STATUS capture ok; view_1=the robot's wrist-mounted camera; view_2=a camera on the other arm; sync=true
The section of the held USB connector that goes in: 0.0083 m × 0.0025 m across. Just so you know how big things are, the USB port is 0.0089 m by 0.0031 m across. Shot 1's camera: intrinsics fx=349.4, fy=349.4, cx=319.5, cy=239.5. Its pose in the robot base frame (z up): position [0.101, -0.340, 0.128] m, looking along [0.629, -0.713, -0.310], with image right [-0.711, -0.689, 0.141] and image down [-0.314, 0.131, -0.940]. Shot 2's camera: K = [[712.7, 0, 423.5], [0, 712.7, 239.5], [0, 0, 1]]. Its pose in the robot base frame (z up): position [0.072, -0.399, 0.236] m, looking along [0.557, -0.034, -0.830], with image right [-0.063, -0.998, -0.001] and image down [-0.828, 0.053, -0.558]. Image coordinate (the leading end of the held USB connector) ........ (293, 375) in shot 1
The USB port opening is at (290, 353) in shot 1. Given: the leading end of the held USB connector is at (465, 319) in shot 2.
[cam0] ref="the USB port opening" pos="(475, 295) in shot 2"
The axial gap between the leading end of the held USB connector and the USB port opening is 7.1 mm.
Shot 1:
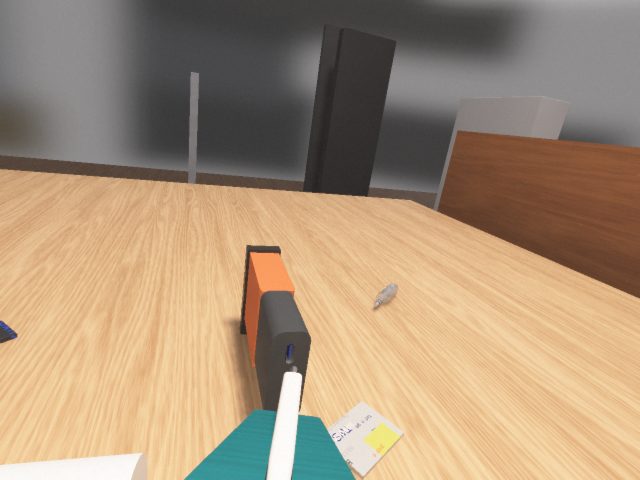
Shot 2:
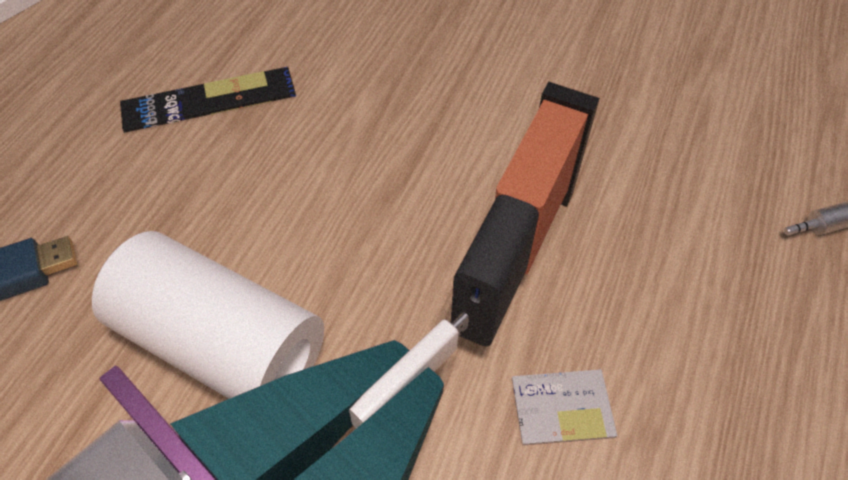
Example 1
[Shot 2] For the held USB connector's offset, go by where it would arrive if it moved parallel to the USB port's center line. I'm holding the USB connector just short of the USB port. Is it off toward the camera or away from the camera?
It's off away from the camera.
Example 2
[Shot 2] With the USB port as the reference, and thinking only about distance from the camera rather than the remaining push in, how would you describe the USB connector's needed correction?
Closer to the camera
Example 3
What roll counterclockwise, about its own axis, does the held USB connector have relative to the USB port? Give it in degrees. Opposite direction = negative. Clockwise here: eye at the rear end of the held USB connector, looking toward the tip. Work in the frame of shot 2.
0
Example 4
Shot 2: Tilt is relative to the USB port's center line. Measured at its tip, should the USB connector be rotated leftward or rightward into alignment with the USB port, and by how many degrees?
Leftward, 18°
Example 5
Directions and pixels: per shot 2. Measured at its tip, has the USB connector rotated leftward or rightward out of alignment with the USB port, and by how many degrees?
Rightward, 18°
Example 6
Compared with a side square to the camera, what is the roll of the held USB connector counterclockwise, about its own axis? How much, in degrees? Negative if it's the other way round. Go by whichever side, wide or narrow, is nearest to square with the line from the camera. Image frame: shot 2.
+18
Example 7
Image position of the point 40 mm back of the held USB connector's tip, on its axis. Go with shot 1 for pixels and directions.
(278, 478)
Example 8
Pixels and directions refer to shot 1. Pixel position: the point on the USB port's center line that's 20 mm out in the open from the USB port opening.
(302, 391)
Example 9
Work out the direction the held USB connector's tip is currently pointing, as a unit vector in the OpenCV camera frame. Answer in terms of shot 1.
[0.02, -0.29, 0.96]
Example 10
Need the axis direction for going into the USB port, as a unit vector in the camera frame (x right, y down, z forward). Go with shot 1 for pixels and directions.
[-0.28, -0.34, 0.90]
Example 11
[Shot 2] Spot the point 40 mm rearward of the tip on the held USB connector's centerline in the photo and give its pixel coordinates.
(372, 409)
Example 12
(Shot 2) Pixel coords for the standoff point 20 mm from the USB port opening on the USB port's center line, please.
(448, 348)
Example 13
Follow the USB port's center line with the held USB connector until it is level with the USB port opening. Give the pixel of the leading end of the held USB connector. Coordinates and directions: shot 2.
(474, 301)
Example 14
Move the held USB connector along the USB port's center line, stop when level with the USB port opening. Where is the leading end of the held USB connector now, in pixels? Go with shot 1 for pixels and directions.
(289, 362)
